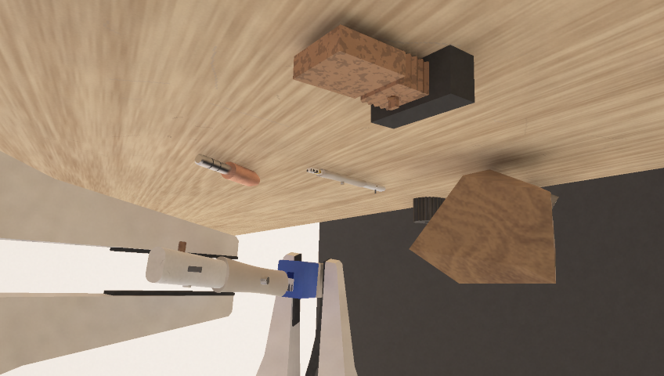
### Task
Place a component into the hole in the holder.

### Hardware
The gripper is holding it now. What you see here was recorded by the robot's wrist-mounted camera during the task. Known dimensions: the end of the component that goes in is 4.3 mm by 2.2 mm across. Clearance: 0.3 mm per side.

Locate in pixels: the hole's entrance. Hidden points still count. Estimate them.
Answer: (289, 278)

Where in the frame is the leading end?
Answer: (290, 285)

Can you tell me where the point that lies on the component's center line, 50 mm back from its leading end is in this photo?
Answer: (230, 275)

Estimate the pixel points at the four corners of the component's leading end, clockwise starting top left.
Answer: (288, 278), (294, 279), (293, 291), (287, 290)

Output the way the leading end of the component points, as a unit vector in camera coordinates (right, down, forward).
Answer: [0.22, 0.25, 0.94]

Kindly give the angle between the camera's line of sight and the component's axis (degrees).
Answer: 18 degrees

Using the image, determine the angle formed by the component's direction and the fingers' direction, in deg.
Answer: 30 degrees

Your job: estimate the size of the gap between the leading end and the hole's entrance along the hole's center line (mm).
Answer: 1.8 mm

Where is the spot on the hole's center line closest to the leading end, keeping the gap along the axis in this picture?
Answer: (287, 278)

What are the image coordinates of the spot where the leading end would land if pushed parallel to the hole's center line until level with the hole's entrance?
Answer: (293, 285)

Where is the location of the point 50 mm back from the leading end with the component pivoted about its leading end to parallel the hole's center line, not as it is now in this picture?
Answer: (195, 285)

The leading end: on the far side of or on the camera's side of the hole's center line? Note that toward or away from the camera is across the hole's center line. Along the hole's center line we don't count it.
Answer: camera's side

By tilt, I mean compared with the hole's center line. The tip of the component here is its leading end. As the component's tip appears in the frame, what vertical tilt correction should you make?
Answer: Tip tilted up

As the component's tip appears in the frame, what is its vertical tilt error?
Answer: Tip tilted down

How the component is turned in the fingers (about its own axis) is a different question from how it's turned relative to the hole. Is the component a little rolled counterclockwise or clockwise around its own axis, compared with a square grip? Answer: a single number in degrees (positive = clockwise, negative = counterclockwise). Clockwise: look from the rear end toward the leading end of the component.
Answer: 0

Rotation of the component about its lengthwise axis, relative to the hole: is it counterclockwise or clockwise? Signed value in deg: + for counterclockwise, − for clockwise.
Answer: 1

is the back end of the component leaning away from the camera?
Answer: no

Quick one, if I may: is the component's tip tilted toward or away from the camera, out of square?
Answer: Away
